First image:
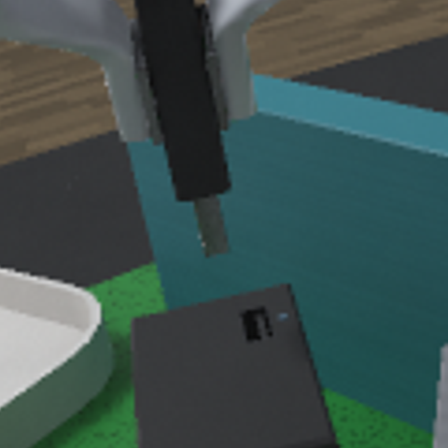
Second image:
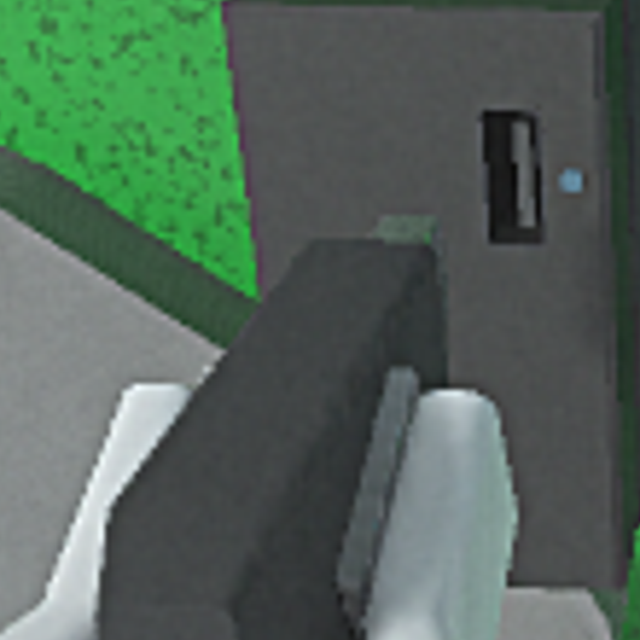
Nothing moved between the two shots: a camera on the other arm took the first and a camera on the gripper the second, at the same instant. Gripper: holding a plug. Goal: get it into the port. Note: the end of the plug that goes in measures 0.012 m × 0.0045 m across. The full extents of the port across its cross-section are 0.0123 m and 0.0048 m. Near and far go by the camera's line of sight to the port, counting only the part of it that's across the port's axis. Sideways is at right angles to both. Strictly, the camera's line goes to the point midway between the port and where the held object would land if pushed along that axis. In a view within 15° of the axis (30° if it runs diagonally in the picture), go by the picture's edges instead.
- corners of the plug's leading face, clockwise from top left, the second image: [384, 213], [442, 215], [453, 355], [397, 354]
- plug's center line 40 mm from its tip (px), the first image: [170, 27]
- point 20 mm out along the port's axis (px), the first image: [235, 227]
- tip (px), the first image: [215, 241]
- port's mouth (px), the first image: [256, 324]
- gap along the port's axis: 19.0 mm
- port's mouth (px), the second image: [513, 178]
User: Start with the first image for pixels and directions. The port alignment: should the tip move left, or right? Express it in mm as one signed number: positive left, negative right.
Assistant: -4.0
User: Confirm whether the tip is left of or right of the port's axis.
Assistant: left
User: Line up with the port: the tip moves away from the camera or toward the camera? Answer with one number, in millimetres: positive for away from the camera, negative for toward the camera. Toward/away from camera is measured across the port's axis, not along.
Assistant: 1.8
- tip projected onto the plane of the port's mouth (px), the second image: [468, 197]
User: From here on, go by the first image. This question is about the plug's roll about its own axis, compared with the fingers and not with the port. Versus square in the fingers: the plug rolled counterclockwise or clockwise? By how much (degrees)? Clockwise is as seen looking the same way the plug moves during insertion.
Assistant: 0.0°
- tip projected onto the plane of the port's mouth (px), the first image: [236, 333]
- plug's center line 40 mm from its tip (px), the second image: [262, 565]
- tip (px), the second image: [419, 285]
